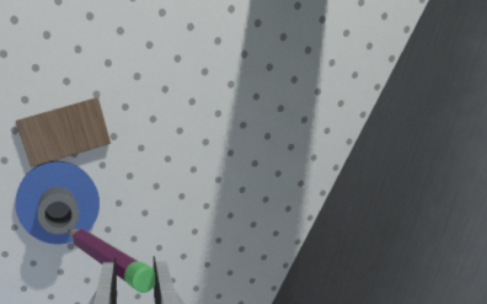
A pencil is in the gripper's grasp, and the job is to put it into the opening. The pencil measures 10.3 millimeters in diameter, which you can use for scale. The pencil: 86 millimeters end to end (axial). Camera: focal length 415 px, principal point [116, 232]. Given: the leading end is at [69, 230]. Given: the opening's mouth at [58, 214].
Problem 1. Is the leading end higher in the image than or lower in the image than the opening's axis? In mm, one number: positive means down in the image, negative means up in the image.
-1.0
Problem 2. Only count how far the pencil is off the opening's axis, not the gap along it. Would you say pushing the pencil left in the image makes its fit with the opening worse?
No
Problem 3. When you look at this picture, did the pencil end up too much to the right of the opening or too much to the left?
right
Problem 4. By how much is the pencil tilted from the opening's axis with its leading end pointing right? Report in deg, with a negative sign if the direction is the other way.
-16.8
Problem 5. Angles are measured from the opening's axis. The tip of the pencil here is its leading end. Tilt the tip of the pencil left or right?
Right
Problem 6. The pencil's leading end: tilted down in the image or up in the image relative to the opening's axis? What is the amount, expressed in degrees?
2.0° down
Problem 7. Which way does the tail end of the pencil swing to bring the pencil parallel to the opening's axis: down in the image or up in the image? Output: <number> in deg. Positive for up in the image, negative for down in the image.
-2.0
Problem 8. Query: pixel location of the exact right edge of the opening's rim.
[72, 214]
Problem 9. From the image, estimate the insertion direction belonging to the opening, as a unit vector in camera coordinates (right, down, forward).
[-0.15, -0.28, 0.95]
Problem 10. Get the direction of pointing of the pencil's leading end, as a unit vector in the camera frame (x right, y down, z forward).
[-0.43, -0.22, 0.88]
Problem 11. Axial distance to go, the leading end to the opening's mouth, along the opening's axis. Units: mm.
Unclear when looking along the axis: about 22 to 50 mm. A look from the side would settle it.
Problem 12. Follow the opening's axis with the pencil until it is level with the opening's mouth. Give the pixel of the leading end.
[66, 212]
